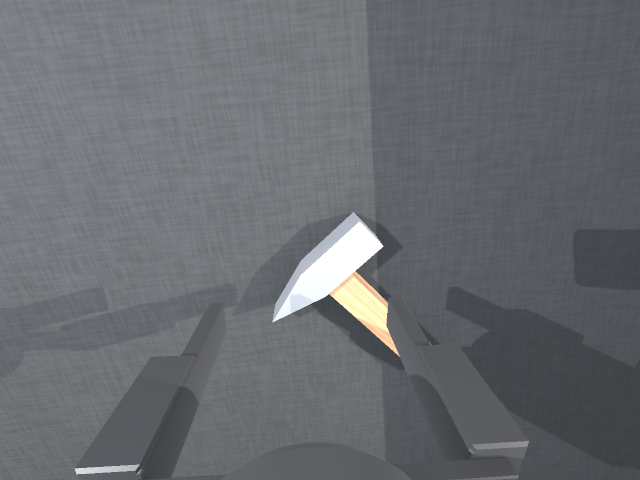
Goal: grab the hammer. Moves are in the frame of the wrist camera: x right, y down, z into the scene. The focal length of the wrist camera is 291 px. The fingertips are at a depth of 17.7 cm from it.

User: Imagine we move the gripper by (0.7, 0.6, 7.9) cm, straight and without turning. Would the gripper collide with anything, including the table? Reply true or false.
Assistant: true

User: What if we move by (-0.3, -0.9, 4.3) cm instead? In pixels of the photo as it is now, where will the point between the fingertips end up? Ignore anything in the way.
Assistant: (305, 288)
